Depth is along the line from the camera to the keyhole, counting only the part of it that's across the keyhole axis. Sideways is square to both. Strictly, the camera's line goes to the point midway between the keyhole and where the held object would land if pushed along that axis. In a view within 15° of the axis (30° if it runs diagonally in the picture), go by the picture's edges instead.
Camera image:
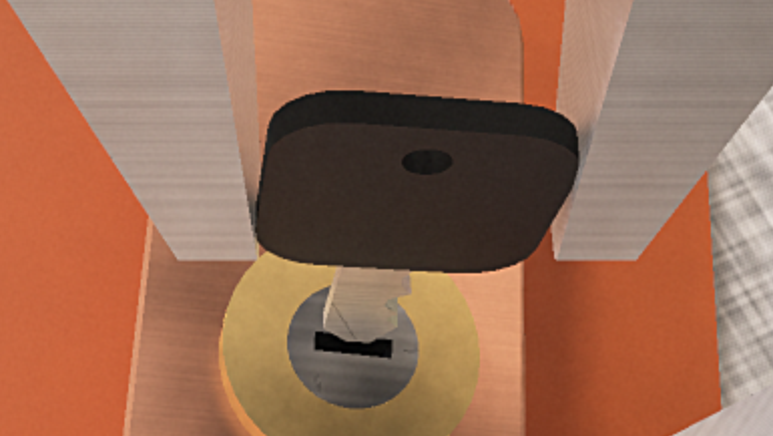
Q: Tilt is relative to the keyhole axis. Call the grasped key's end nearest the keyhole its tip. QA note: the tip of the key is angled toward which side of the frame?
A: Right
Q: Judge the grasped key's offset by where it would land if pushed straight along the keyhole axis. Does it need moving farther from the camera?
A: No.
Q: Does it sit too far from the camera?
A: Yes.
